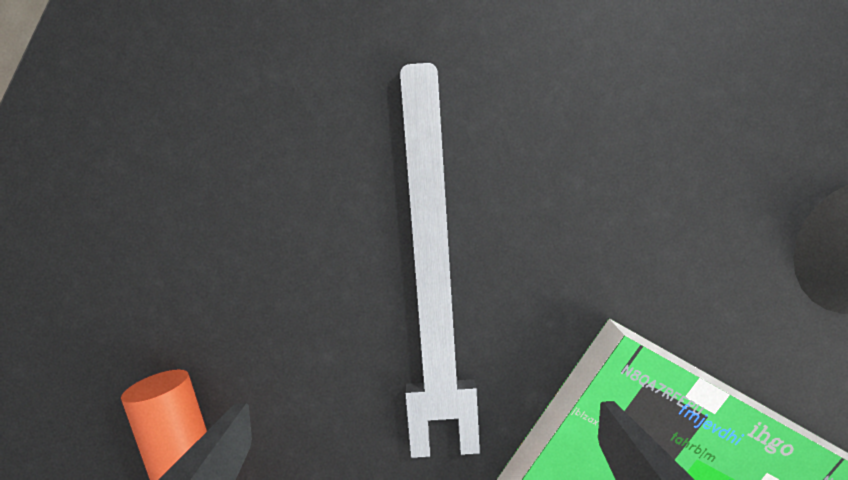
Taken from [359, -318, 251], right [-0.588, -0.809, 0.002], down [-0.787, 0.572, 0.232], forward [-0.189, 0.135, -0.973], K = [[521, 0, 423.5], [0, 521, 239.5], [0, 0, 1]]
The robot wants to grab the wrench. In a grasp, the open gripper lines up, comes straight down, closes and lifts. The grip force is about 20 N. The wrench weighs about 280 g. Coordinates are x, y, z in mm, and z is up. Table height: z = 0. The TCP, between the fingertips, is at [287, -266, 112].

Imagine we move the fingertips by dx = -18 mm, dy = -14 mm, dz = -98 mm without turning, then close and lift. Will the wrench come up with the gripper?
No
